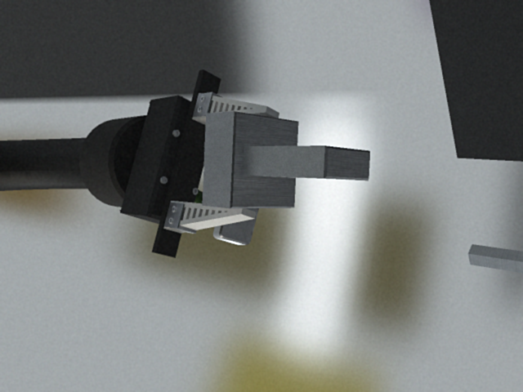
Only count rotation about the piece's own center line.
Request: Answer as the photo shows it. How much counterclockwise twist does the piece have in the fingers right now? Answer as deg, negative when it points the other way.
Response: 15
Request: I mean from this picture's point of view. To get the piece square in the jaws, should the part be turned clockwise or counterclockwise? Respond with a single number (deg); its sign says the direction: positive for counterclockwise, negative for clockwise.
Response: -15
